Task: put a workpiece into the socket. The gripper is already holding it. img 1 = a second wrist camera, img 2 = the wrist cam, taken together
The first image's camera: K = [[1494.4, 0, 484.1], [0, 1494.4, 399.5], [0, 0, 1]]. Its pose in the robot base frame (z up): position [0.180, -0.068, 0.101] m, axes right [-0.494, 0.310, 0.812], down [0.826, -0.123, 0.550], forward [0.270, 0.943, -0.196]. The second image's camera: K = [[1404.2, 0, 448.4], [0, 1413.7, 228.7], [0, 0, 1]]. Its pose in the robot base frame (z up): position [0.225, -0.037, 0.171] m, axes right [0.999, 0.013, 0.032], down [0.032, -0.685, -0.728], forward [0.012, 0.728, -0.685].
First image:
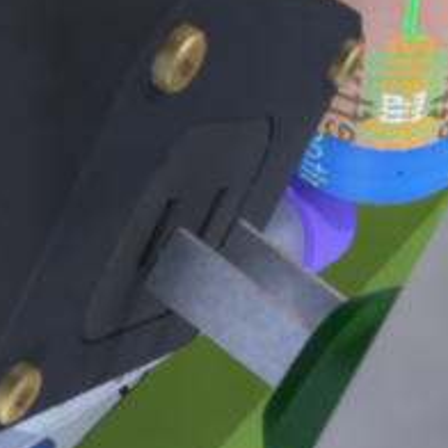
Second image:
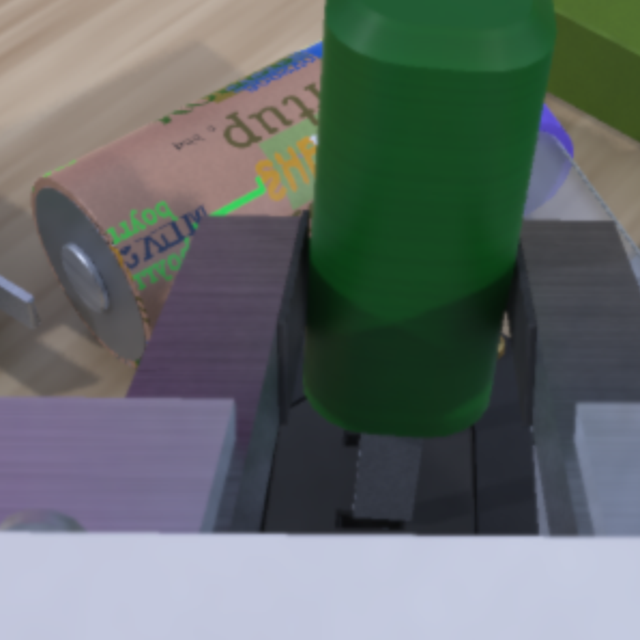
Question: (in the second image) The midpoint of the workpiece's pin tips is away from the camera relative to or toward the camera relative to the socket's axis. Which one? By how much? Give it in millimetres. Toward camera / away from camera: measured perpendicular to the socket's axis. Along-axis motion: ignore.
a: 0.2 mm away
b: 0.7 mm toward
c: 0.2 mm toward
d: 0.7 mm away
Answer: b

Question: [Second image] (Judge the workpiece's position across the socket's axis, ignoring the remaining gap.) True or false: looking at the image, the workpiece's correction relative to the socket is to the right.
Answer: False

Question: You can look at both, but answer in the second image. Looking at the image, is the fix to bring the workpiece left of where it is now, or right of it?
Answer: The fix is to bring it left.

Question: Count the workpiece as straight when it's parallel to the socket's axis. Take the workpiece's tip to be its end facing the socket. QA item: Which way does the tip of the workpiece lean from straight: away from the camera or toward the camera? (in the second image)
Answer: The tip leans 5° away from the camera.

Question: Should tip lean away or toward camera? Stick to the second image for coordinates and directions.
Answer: toward

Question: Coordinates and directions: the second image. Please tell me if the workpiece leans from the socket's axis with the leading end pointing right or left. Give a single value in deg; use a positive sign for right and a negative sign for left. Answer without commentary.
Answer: -4

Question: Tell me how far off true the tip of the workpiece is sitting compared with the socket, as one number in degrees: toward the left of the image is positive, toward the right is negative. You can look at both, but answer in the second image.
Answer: 4°
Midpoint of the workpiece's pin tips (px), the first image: [192, 248]
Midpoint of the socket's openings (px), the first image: [183, 226]
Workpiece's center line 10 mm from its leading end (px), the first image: [273, 311]
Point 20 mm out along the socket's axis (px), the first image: [362, 336]
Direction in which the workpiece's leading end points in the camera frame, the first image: [-0.79, -0.60, 0.12]
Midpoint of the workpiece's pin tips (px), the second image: [383, 469]
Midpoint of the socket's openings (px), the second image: [372, 477]
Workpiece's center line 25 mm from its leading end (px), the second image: [403, 306]
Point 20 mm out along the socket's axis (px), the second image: [373, 339]
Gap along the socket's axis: 1.9 mm
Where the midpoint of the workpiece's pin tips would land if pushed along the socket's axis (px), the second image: [383, 482]
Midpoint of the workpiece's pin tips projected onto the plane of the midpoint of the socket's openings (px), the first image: [175, 238]

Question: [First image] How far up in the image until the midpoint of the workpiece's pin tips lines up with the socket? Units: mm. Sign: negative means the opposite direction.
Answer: 1.4

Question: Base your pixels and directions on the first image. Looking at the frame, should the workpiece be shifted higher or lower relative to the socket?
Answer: Higher
